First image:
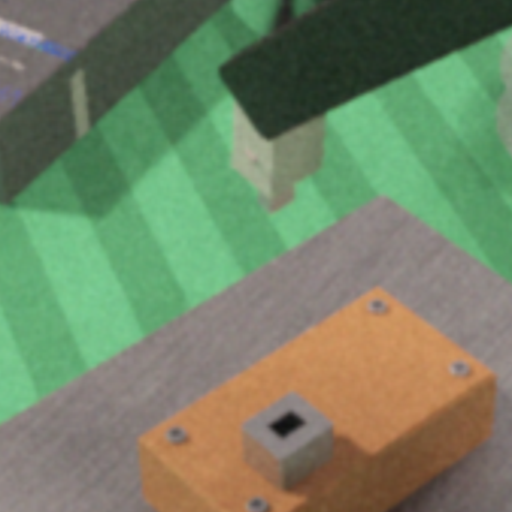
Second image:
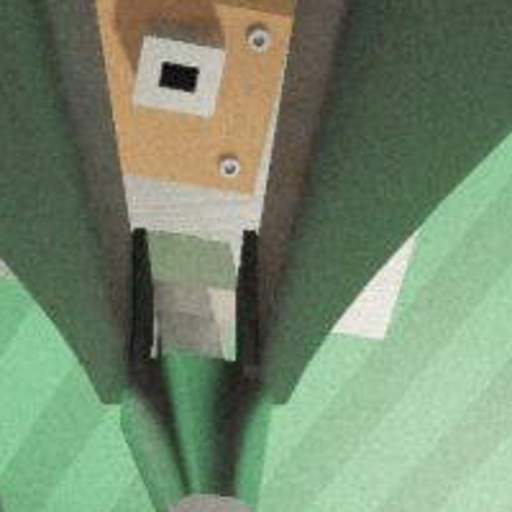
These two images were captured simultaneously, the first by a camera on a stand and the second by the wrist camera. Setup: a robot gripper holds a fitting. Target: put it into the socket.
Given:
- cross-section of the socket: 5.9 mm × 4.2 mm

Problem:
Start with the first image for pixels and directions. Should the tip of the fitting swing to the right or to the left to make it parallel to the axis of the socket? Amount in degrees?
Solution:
Right, 3°

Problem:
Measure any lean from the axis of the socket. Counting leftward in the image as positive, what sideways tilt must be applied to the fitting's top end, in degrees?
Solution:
3°

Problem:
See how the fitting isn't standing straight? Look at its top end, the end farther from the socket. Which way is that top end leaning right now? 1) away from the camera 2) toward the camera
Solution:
2

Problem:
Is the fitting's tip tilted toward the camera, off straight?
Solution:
No.

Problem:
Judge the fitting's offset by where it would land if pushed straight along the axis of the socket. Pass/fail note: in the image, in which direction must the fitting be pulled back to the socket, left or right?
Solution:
Right

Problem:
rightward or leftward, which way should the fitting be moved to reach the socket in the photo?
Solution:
rightward

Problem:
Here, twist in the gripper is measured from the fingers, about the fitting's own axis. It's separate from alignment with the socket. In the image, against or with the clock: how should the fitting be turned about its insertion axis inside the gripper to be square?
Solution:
against the clock

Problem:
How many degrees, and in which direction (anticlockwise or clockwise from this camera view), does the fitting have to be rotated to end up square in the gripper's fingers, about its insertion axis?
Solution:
11°, anticlockwise

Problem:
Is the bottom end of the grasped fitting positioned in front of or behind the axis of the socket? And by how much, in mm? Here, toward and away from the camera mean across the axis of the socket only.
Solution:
Behind, 0.6 mm
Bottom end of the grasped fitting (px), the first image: x=276, y=202
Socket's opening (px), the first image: x=287, y=424
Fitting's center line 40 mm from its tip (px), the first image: x=283, y=24
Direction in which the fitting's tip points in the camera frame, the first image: [-0.04, 0.60, 0.80]
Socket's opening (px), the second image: x=178, y=77
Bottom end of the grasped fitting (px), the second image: x=175, y=244
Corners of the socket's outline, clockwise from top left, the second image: x=163, y=62, x=198, y=68, x=194, y=92, x=159, y=85
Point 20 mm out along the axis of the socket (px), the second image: x=177, y=126
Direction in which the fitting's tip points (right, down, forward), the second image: [-0.06, -0.46, 0.88]
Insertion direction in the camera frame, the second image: [0.00, -0.56, 0.83]
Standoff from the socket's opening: 55.4 mm
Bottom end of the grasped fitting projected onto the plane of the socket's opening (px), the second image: x=180, y=84
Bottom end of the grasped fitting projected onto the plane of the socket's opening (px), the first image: x=281, y=422

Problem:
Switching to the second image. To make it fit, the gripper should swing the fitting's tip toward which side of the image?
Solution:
Right

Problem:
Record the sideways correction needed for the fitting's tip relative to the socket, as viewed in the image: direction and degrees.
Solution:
Right, 3°

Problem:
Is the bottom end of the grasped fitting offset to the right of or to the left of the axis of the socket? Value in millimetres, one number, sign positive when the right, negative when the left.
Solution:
0.2
